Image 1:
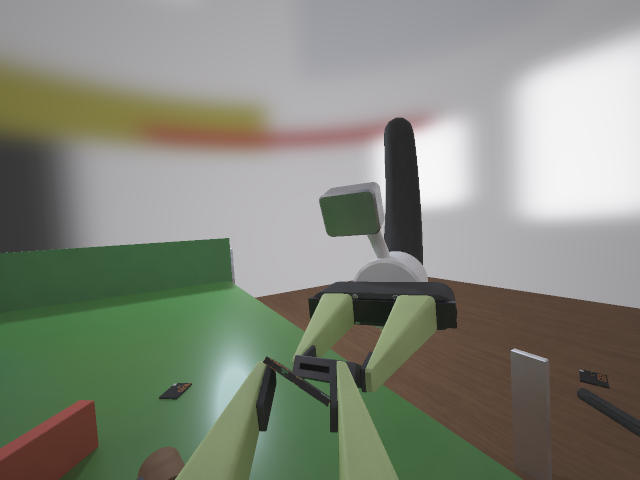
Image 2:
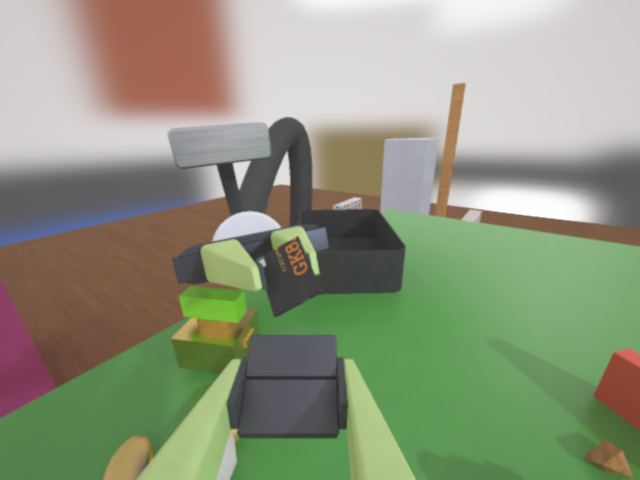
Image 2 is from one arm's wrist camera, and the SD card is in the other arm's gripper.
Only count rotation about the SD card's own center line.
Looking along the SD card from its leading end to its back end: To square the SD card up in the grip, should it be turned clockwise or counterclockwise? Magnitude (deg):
Clockwise, 30.2°

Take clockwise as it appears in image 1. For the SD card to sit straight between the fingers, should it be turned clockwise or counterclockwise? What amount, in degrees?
Counterclockwise, 30.2°

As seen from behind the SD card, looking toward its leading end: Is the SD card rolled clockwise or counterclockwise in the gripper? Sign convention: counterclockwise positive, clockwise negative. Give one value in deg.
-30.2
